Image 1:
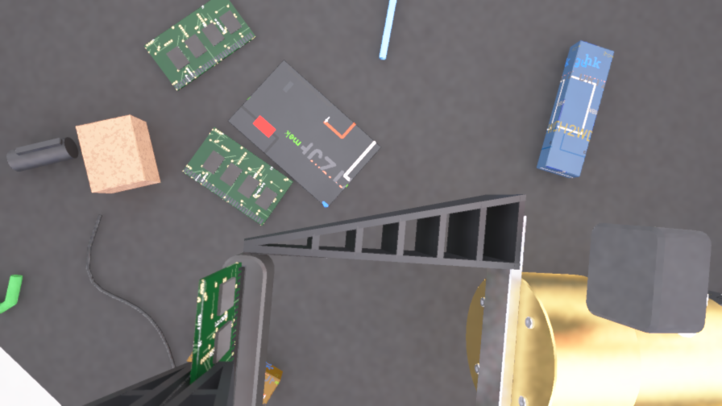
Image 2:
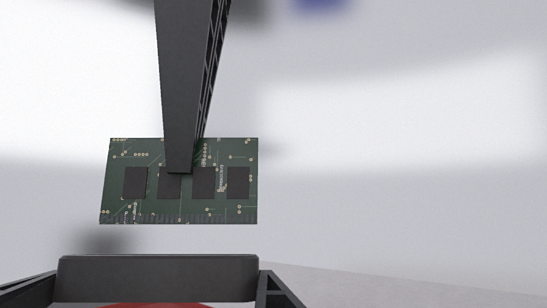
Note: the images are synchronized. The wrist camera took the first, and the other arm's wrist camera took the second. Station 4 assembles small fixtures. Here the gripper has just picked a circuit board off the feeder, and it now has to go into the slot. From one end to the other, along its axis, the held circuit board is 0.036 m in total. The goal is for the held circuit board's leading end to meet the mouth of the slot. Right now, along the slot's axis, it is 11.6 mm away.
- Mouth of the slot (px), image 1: (232, 353)
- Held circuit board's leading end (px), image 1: (231, 353)
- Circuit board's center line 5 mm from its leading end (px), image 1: (227, 358)
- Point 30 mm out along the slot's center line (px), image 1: (203, 388)
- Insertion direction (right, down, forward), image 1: [-0.01, 0.01, 1.00]
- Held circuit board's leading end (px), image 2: (178, 224)
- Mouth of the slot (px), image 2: (167, 254)
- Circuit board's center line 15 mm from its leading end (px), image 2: (181, 187)
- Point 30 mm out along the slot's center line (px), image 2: (173, 180)
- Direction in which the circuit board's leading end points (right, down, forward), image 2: [0.00, 0.97, -0.25]
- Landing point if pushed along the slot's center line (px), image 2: (176, 254)
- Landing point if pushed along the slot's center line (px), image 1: (240, 342)

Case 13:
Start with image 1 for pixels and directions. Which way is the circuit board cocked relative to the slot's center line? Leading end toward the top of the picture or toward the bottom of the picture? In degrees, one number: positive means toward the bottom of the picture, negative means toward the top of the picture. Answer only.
0

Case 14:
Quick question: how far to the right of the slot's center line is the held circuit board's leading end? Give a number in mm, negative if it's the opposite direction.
3

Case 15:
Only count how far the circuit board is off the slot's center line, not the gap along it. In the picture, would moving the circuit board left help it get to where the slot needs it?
Yes

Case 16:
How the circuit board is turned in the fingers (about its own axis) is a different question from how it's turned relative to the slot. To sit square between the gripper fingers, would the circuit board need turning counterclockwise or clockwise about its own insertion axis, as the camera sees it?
Counterclockwise

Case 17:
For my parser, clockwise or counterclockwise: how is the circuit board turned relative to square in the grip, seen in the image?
clockwise

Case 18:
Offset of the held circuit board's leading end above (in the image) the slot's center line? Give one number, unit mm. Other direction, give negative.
4

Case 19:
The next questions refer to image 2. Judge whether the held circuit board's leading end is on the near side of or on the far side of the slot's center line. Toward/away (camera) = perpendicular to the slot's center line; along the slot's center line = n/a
Near side
